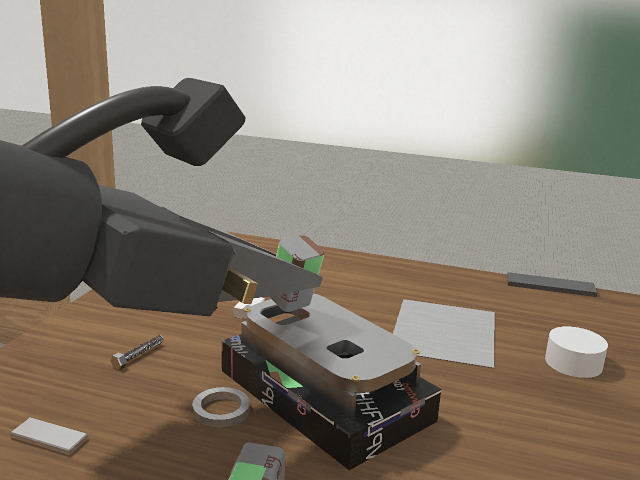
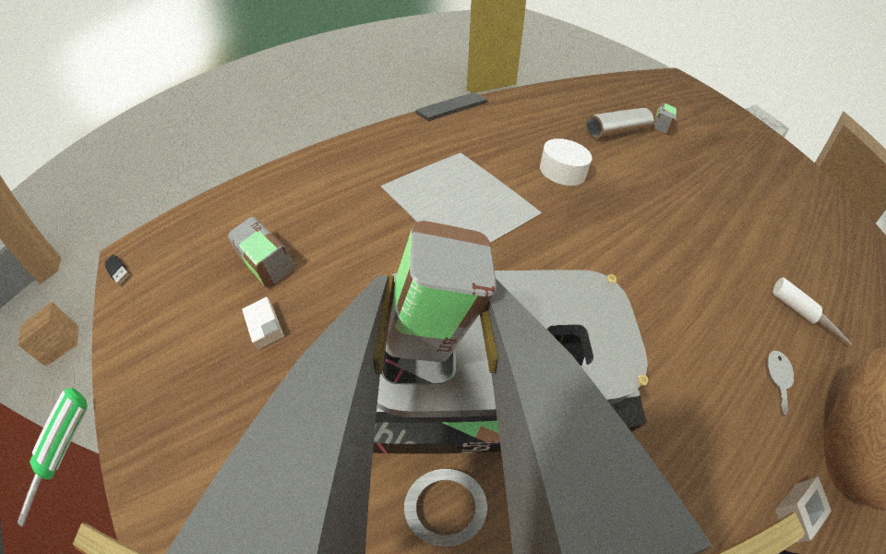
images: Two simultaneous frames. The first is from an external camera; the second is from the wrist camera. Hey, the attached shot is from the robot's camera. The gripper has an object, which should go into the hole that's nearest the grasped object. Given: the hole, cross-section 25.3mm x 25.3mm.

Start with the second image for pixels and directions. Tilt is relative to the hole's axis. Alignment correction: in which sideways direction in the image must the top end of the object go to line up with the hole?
Left

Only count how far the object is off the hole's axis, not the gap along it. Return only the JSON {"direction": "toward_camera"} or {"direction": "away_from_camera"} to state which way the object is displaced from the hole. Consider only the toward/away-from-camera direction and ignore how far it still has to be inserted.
{"direction": "away_from_camera"}
